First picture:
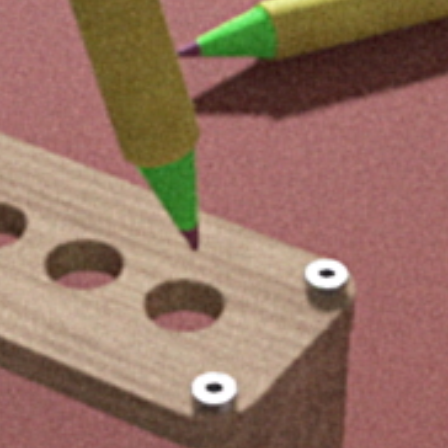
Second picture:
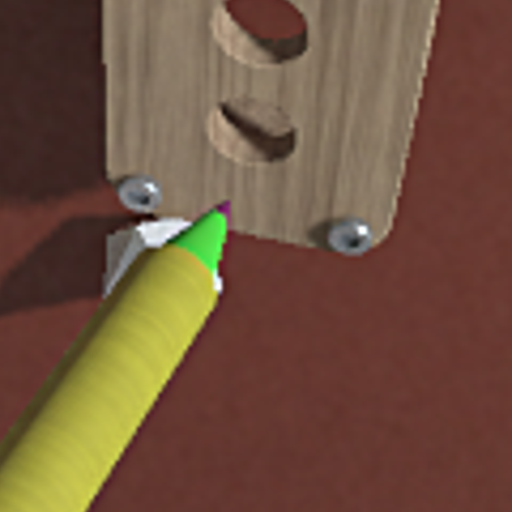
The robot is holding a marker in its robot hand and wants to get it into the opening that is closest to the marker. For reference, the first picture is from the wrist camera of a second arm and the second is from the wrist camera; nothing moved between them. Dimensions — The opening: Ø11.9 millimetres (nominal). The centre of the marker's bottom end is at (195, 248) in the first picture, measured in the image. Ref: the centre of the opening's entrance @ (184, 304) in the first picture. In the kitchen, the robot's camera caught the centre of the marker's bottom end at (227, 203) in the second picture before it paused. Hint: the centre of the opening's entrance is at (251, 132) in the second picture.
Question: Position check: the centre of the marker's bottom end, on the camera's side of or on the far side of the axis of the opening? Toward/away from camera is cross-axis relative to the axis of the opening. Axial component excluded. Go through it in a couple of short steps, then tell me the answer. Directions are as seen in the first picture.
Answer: The first picture: leading end at (195, 248), opening at (184, 304)
The second picture: leading end at (227, 203), opening at (251, 132)
Let g be the gap along the axis, d the offset away from the first picture's camera, and s the offset to the right in the first picture
s ≈ 1.8 mm
In the first picture it looks 8.0 mm out along the axis: 0.78 g + 0.62 d = 8.0
In the second picture it looks 10.1 mm out along the axis: 0.67 g - 0.48 d + 0.56 s = 10.1
Solving: g = 12.0 mm, d = -2.2 mm
Answer: camera's side
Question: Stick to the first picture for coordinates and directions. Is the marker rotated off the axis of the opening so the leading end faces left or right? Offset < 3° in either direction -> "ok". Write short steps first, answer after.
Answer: Leading end at (195, 248)
30 mm back along its center line: (139, 76)
If it were straight, that would be at (194, 66)
The difference has a component of 54.7 px left
At about 7.51 px/mm, that's 54.7 / 7.51 = 7.3 mm
Its back end leans asin(7.3 / 30) = 14° that way, so its leading end points right
Answer: right
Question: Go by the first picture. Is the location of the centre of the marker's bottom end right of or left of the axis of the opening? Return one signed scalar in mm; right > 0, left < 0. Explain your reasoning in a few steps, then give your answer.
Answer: Leading end at (195, 248), opening at (184, 304)
Gap along the axis ≈ 11.9 mm
Pushed straight in, it lands at (196, 314)
Its miss has a component of 11.9 px right
Scale that way ≈ 6.77 px/mm
Offset = 11.9 / 6.77 = 1.8 mm
Answer: 1.8
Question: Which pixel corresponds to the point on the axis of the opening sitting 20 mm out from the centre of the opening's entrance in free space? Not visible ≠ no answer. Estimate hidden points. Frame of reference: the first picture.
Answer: (182, 192)
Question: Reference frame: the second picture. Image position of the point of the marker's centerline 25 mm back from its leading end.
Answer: (155, 309)
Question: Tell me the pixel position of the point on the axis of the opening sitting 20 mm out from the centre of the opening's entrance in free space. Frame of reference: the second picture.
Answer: (222, 233)
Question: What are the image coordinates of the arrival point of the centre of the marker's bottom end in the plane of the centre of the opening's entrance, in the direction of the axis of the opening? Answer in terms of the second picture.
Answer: (244, 145)
